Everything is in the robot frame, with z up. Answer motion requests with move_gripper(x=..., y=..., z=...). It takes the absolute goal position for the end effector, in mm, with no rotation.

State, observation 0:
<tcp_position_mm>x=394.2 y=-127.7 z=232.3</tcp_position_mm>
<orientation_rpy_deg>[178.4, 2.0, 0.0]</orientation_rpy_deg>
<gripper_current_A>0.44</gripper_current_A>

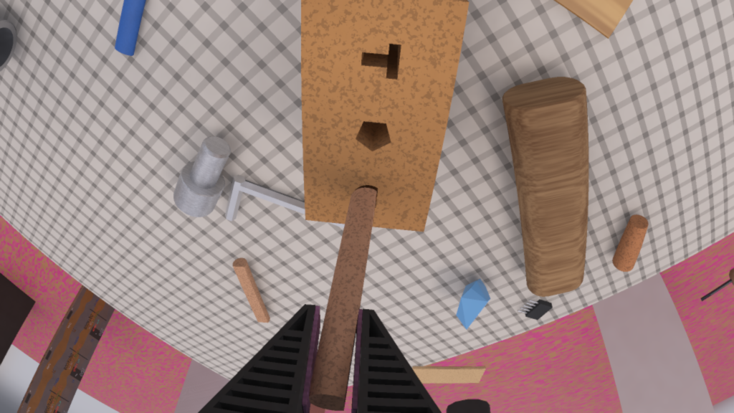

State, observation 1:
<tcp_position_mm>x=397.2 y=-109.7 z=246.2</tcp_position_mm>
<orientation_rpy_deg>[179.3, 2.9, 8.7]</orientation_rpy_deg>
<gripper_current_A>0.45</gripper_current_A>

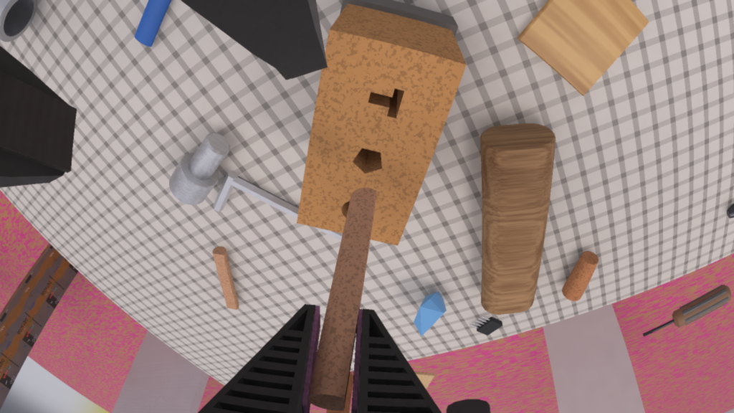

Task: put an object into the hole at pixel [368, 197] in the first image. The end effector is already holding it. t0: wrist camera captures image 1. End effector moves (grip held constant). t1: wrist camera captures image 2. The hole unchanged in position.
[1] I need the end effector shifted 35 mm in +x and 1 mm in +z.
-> move_gripper(x=432.2, y=-109.7, z=247.2)

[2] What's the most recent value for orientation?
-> [179.3, 2.9, 8.7]
